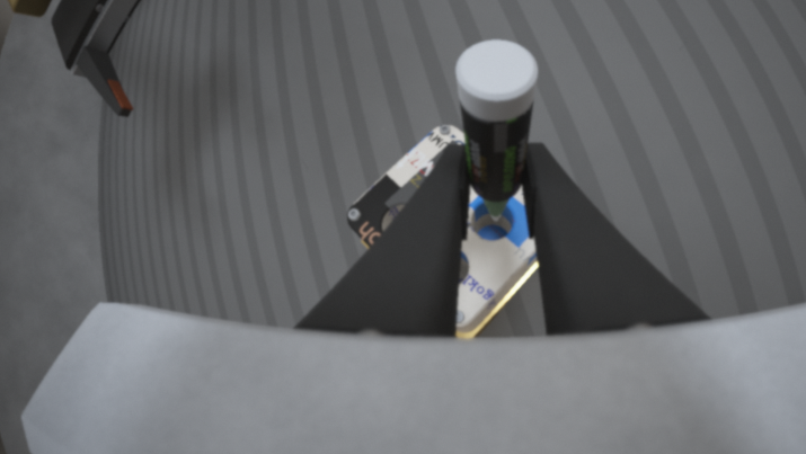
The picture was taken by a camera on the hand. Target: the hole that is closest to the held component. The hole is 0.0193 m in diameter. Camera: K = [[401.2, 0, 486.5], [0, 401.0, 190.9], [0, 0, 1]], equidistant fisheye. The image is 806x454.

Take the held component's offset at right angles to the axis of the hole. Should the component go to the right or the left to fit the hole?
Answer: It should go to the left.
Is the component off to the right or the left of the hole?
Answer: It's off to the right.
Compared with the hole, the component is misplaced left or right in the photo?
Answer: Right
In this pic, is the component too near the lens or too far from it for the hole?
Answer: Too near
